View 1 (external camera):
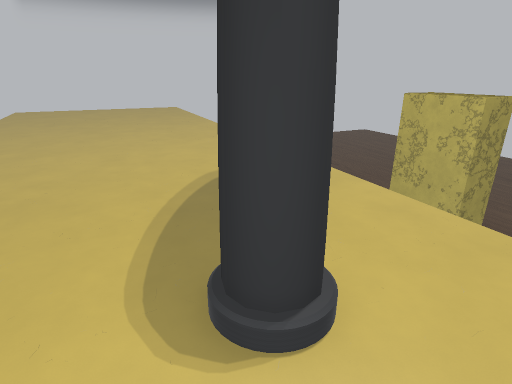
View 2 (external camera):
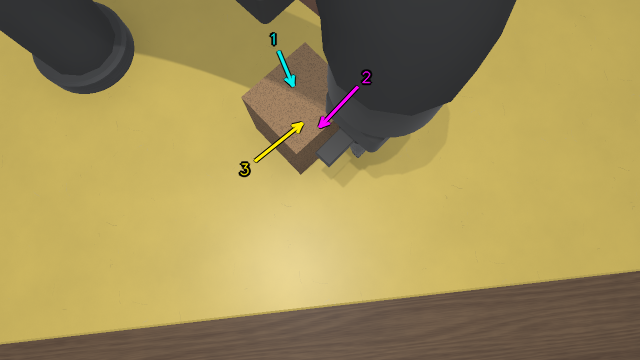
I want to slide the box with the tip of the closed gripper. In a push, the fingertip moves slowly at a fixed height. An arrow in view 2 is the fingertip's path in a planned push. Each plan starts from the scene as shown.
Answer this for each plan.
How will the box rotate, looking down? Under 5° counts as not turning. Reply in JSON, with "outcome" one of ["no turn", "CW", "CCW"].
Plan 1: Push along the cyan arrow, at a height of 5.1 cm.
{"outcome": "no turn"}
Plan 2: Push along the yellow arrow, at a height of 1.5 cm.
{"outcome": "no turn"}
